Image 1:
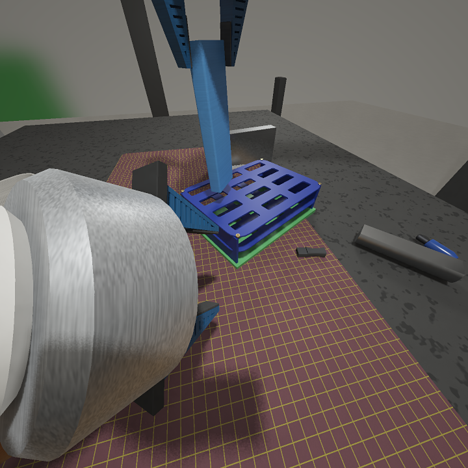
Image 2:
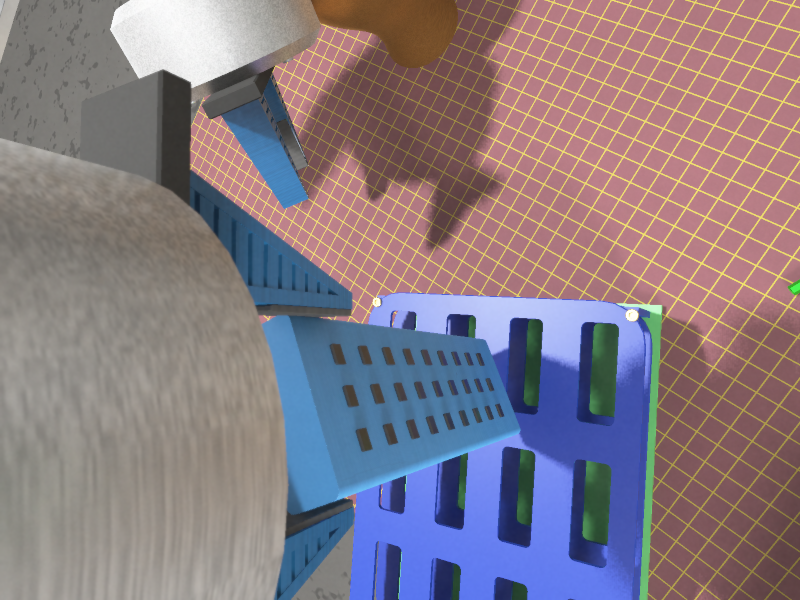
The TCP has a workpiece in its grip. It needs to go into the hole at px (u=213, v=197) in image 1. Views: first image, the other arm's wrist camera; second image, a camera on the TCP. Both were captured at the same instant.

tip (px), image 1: [222, 183]
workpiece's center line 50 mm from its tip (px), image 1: [217, 143]
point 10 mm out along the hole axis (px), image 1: [213, 191]
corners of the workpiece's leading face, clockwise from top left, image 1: [223, 175], [233, 177], [220, 193], [210, 191]
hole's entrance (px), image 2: [523, 365]
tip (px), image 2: [487, 389]
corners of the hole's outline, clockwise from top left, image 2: [510, 317], [543, 319], [537, 415], [504, 410]
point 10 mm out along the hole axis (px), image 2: [516, 366]
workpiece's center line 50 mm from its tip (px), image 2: [437, 395]
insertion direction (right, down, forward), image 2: [0.49, 0.06, 0.87]
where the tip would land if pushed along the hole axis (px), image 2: [504, 385]
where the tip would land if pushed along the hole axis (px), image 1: [223, 197]

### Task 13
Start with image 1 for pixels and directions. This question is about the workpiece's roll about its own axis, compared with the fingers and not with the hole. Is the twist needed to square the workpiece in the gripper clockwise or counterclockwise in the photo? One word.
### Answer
clockwise

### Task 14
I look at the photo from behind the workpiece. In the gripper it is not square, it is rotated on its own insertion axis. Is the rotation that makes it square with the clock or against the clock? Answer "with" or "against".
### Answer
with

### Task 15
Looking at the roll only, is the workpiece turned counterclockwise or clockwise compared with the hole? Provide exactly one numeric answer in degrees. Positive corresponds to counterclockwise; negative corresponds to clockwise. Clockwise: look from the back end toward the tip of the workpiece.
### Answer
27

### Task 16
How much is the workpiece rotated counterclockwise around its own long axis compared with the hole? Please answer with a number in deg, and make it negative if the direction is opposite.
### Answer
27

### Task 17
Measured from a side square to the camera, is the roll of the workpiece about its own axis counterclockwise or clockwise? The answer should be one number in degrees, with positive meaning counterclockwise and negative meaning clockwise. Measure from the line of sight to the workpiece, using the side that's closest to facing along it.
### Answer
-28

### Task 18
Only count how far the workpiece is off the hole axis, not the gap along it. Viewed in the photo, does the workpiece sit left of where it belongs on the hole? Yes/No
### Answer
No

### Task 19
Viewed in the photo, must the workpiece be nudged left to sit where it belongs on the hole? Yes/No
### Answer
Yes

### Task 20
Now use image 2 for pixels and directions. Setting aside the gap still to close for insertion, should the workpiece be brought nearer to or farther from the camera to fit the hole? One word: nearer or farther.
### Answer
nearer

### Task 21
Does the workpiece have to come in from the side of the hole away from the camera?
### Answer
Yes
